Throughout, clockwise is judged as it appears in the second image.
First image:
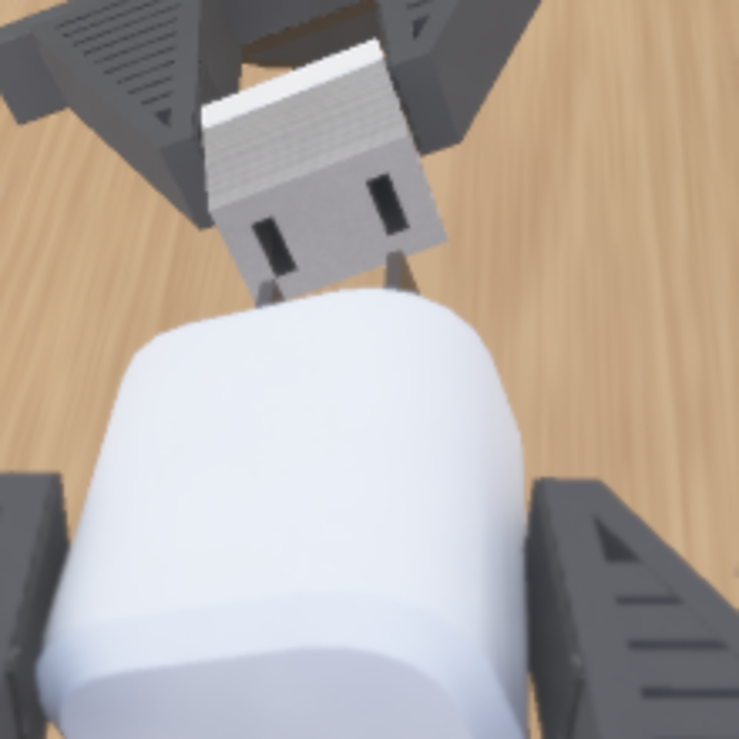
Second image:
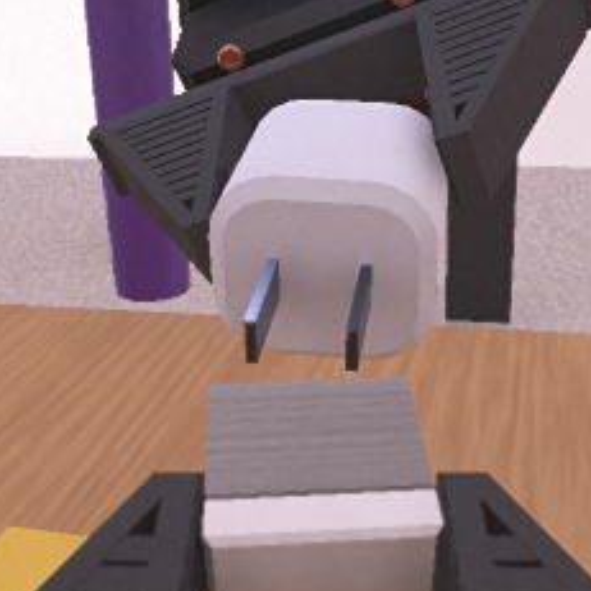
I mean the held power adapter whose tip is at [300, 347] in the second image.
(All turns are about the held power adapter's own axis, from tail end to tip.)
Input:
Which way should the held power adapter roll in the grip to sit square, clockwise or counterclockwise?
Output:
counterclockwise

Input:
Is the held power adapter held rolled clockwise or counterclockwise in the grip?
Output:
clockwise
